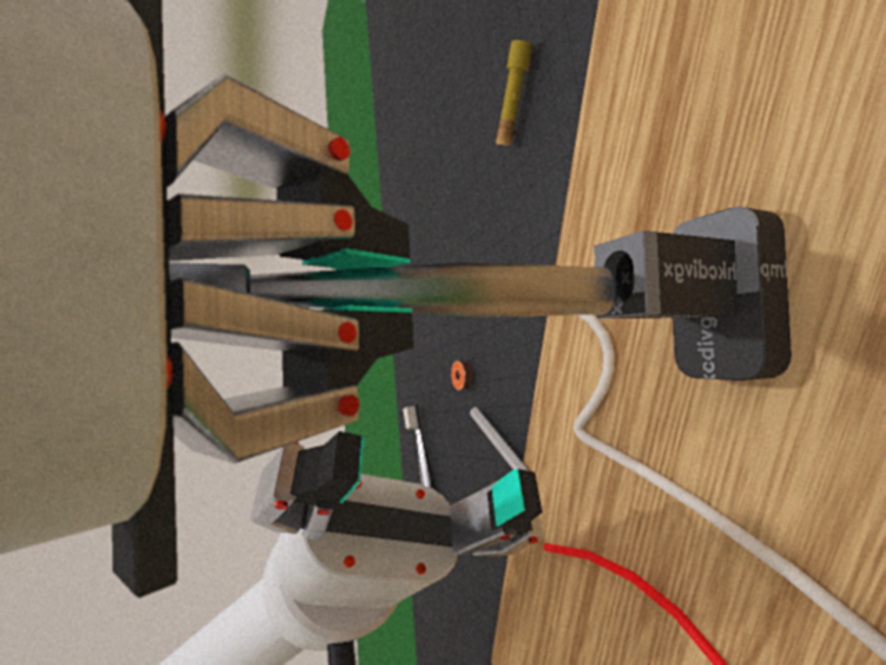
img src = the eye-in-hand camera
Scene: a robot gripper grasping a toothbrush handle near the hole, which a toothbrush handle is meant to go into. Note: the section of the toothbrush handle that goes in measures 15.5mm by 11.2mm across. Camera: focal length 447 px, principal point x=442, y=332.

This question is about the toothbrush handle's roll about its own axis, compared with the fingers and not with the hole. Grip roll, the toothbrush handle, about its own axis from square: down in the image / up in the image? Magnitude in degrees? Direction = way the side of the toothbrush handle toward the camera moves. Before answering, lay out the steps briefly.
Across its leading end, its midline runs from x=609, y=276 to x=611, y=305
Square in the fingers, that would run from x=609, y=276 to x=611, y=305
So it's rolled about 0°
=> 0°
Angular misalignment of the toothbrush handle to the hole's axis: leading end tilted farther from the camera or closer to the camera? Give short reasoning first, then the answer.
If it were straight, the toothbrush handle would be seen about 45° from end-on
It's seen about 48° from end-on
Its rear end leans 48 - 45 = 3° farther from the camera, so its leading end points closer to the camera
=> Closer
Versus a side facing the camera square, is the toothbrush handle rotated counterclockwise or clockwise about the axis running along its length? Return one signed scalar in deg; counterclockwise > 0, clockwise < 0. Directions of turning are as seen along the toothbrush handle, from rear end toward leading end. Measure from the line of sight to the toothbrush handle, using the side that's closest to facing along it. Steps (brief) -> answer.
Across its leading end, its midline runs from x=609, y=276 to x=611, y=305
Square to the camera, that would run from x=611, y=276 to x=610, y=305
So it's rolled about 7° counterclockwise
=> 7
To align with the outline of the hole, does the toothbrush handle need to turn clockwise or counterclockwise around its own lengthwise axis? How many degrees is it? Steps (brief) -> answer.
Across its leading end, its midline runs from x=609, y=276 to x=611, y=305
Matched to the hole, that would run from x=609, y=276 to x=611, y=305
So it's rolled about 0°
=> 0°
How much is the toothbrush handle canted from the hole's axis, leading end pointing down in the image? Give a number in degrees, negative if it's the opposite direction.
-1
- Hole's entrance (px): x=618, y=277
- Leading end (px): x=610, y=291
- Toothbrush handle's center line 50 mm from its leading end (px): x=472, y=290
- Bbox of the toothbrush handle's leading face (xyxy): [603, 276, 618, 305]
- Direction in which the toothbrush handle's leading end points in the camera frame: [0.93, -0.03, 0.37]
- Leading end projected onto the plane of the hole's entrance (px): x=617, y=291
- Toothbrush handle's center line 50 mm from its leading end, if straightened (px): x=475, y=287
